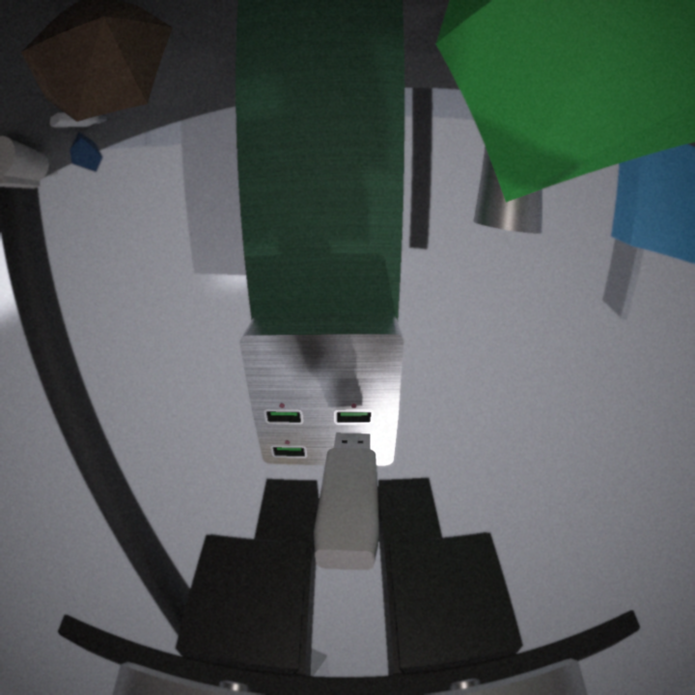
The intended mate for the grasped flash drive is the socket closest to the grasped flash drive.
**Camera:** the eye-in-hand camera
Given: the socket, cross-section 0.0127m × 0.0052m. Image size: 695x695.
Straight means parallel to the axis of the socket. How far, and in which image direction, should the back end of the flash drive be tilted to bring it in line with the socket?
3° to the right

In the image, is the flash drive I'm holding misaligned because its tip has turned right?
Yes

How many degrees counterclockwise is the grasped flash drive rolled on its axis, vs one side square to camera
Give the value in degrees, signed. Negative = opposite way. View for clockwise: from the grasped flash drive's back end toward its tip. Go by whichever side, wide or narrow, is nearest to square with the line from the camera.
3

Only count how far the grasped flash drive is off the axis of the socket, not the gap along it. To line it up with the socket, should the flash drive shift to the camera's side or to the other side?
the camera's side

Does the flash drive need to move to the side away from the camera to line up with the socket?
No

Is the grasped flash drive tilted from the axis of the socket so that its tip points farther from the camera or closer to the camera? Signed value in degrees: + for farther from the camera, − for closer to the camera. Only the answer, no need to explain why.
9
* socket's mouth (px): (353, 417)
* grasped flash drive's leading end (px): (353, 437)
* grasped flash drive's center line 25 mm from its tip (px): (349, 485)
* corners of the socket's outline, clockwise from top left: (336, 411), (371, 411), (371, 422), (336, 422)
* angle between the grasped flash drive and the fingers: 9 degrees
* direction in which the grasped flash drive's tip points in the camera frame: [0.05, -0.33, 0.94]
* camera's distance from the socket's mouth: 12.6 cm
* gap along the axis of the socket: 8.4 mm
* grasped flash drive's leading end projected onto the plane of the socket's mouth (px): (352, 422)
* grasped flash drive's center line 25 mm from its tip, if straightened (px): (354, 494)
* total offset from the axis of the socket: 2.5 mm
